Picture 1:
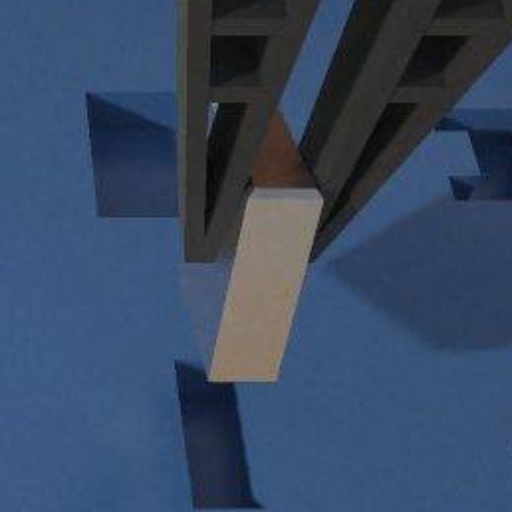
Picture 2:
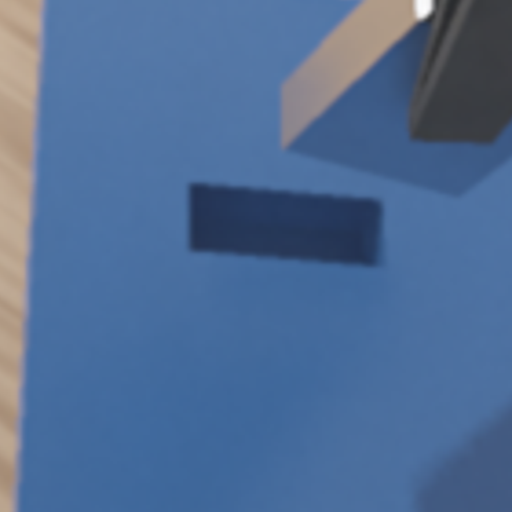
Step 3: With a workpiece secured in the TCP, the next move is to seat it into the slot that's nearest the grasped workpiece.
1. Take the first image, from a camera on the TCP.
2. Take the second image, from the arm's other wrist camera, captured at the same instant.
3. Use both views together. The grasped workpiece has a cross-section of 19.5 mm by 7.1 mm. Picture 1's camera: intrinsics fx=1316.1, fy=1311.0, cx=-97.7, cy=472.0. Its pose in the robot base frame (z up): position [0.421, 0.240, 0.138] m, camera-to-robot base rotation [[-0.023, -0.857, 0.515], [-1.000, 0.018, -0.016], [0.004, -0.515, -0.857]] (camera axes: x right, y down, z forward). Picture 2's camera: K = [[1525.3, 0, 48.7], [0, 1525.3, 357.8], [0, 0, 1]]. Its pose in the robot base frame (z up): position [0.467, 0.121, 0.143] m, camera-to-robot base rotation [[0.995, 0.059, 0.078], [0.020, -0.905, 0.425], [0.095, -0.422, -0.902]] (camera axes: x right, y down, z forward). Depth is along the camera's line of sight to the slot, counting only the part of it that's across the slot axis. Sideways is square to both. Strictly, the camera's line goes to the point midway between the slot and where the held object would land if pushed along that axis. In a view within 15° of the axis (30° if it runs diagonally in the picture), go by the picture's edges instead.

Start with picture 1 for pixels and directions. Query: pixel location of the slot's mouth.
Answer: [218, 432]
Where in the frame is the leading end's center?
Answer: [223, 331]
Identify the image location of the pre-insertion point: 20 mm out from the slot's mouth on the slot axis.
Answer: [259, 327]
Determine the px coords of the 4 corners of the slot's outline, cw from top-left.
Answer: [173, 360], [242, 360], [266, 509], [193, 509]
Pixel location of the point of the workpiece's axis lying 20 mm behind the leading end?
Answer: [259, 168]
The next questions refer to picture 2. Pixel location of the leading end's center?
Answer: [366, 146]
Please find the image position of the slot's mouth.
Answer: [286, 224]
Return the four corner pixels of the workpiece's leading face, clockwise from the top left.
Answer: [283, 97], [444, 143], [447, 193], [284, 148]
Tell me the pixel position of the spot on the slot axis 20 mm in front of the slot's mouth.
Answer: [338, 114]
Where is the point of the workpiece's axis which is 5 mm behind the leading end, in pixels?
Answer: [396, 119]
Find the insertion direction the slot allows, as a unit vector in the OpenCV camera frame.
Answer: [-0.10, 0.42, 0.90]
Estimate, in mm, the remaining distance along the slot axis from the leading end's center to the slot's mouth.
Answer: 13.1 mm
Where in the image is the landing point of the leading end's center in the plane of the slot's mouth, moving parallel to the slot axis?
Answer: [331, 215]
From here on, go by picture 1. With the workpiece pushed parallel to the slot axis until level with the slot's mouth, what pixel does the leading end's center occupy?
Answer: [199, 398]
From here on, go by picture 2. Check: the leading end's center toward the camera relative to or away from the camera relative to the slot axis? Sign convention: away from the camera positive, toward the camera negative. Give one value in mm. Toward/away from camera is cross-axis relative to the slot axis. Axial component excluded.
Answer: 3.4
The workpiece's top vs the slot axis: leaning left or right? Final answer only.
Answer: Right
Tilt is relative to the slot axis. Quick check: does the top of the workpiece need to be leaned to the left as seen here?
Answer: Yes.
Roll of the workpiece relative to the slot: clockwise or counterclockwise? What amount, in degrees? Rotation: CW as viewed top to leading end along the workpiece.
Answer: 0°
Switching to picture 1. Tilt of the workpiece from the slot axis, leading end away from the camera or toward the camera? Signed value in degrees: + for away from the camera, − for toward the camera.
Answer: -16
